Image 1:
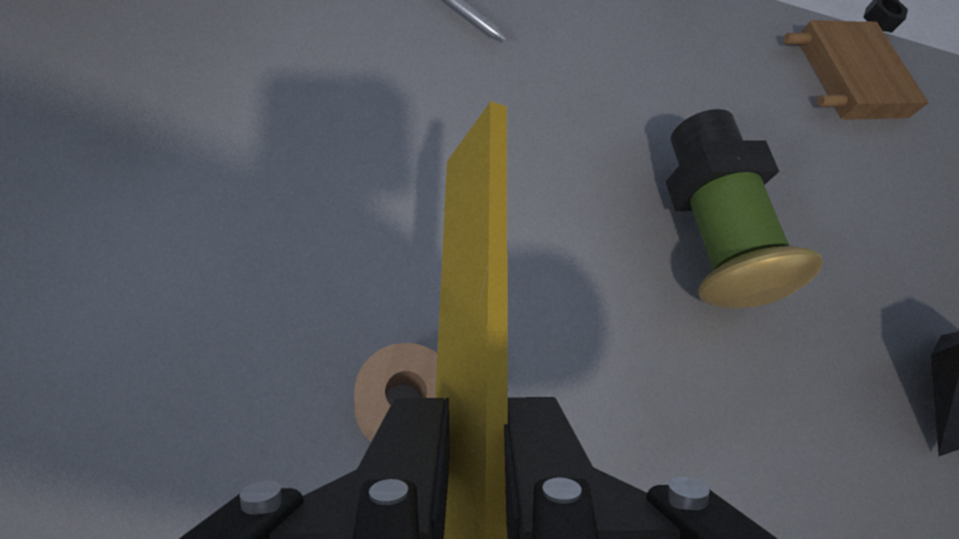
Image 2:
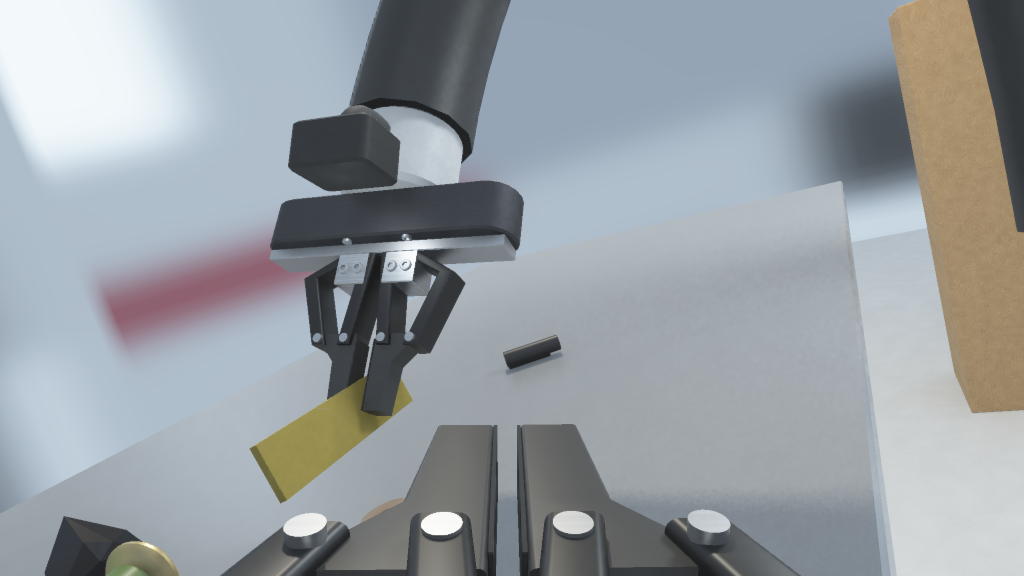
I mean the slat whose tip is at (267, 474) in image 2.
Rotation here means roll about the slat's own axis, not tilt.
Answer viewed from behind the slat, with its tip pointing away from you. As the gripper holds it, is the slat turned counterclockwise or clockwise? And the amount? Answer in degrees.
24° clockwise
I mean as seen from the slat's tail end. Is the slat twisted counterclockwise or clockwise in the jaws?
clockwise
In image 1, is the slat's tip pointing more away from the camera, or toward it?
away
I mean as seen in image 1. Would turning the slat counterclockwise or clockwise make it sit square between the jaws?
counterclockwise
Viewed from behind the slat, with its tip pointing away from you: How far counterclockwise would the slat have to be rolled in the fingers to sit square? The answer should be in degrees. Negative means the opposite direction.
24
